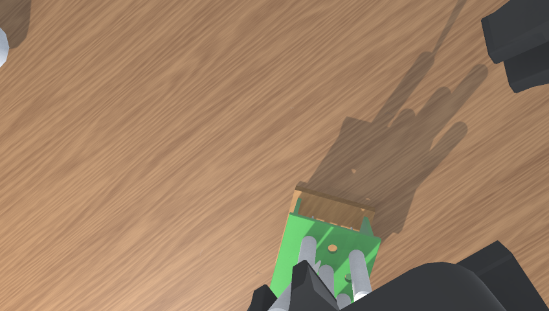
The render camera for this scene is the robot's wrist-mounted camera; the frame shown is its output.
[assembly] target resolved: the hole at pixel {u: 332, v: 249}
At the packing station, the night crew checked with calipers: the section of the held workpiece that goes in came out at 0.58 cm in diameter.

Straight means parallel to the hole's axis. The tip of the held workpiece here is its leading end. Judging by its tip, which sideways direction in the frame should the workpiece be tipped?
Left
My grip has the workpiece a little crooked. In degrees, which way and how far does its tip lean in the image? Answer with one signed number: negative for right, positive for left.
-5°
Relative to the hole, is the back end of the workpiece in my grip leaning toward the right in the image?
No
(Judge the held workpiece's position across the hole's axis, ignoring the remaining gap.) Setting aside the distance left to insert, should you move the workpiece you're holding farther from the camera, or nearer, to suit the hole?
Farther
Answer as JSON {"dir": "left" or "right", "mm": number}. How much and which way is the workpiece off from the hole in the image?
{"dir": "left", "mm": 7}
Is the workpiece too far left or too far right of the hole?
left
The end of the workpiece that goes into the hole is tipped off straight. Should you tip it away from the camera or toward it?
toward
